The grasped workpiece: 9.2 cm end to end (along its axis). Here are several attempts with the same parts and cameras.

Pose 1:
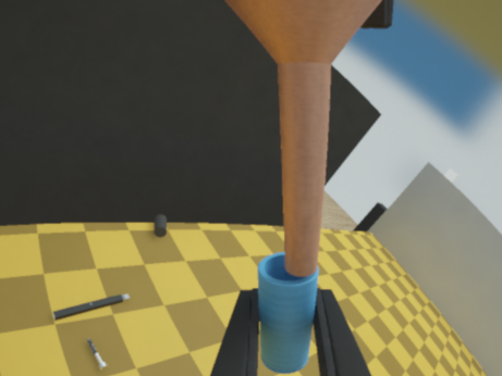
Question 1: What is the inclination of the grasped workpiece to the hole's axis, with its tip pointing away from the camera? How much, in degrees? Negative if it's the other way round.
2

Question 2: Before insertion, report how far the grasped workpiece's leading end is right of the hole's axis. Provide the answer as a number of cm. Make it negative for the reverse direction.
0.35

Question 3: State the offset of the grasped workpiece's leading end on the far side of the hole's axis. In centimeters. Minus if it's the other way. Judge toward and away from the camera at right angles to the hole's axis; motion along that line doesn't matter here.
-0.26

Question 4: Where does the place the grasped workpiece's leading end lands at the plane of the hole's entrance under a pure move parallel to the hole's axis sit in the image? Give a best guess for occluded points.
x=300, y=272

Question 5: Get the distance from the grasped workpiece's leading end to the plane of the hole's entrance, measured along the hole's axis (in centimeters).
0.19 cm

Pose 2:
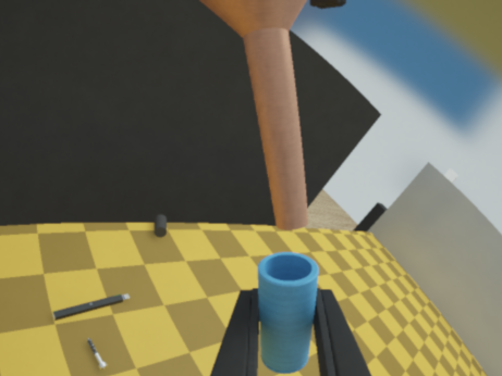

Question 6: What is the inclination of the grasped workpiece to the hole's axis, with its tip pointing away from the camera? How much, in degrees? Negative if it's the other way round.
-4

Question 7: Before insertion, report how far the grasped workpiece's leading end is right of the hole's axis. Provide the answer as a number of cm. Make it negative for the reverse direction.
0.08

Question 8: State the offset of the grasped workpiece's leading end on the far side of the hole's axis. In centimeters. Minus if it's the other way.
0.37

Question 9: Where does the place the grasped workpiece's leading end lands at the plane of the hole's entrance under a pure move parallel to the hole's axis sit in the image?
x=291, y=260

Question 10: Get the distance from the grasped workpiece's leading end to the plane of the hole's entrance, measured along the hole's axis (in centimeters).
1.13 cm

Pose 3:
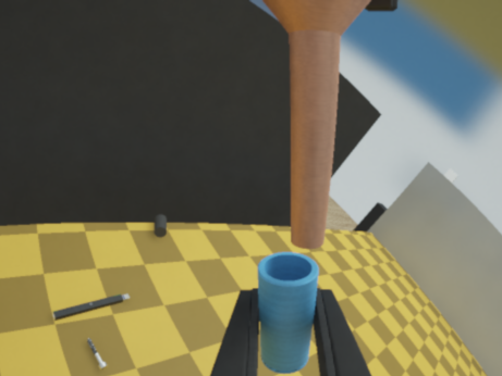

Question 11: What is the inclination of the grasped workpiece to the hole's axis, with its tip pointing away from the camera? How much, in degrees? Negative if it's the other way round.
0

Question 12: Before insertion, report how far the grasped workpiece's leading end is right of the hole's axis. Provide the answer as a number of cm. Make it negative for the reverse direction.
0.47

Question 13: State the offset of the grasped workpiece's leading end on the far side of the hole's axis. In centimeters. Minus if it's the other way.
-0.11

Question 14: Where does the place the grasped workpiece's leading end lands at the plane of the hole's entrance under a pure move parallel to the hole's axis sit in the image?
x=305, y=270

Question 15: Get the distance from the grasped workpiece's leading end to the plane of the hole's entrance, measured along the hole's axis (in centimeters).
0.90 cm

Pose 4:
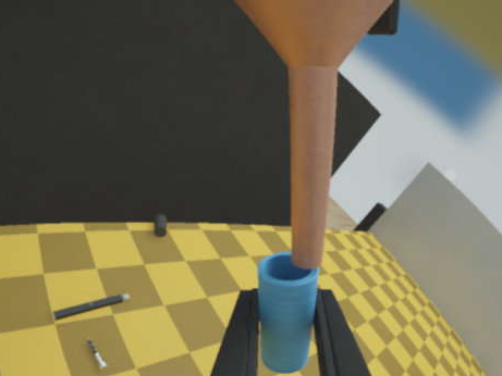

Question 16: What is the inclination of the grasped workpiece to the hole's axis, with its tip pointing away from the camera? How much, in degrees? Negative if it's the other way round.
0

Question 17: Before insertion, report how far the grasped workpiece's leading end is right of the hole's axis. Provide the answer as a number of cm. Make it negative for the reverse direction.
0.51

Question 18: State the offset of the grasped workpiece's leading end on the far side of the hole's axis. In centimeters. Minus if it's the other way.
0.14

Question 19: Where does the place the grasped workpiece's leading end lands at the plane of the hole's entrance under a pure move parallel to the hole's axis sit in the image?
x=306, y=265

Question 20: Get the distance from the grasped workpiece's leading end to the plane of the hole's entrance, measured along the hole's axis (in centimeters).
0.15 cm

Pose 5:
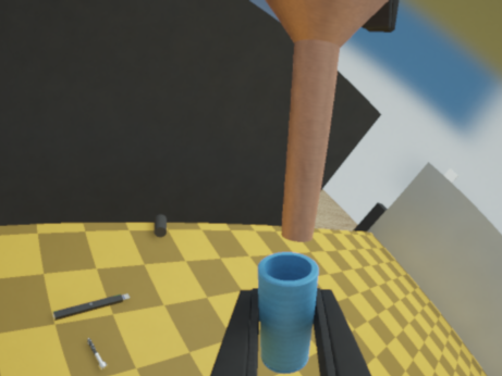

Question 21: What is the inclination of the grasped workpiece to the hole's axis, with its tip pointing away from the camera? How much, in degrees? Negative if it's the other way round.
-5

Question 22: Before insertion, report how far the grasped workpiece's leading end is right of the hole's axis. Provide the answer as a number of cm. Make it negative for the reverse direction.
0.21

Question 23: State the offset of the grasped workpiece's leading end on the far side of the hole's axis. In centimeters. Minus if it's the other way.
0.29

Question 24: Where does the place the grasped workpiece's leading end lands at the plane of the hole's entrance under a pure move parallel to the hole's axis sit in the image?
x=295, y=261

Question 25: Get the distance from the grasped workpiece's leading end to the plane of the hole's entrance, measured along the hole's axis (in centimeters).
0.83 cm

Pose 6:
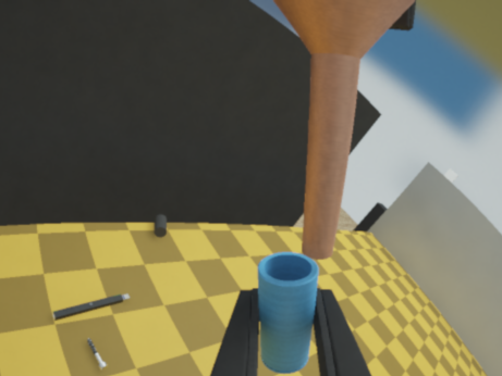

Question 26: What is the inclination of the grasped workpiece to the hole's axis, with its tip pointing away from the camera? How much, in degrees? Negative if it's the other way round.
1

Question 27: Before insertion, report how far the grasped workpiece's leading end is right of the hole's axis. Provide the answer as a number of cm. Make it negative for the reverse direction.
0.76

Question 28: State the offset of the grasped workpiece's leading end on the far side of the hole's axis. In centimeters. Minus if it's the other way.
0.17

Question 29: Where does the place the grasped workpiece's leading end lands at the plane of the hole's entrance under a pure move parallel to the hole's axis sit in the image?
x=315, y=265

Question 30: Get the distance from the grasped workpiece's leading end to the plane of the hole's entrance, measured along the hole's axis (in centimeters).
0.46 cm

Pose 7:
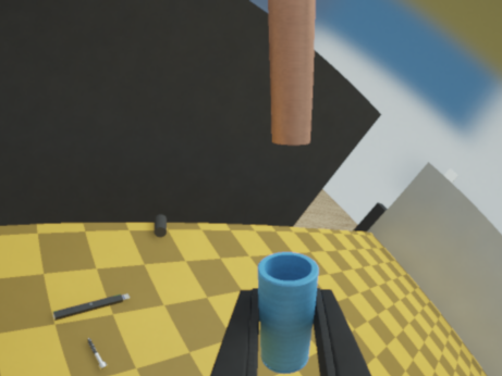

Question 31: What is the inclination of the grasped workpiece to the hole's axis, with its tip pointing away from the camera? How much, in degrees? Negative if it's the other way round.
0

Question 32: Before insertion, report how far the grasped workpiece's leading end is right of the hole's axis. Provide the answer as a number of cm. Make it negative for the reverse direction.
0.00

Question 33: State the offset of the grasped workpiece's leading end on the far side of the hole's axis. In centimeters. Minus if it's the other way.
0.00

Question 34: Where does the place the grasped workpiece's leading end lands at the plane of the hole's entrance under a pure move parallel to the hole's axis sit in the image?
x=288, y=266

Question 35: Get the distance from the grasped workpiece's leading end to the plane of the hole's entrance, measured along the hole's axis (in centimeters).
3.40 cm
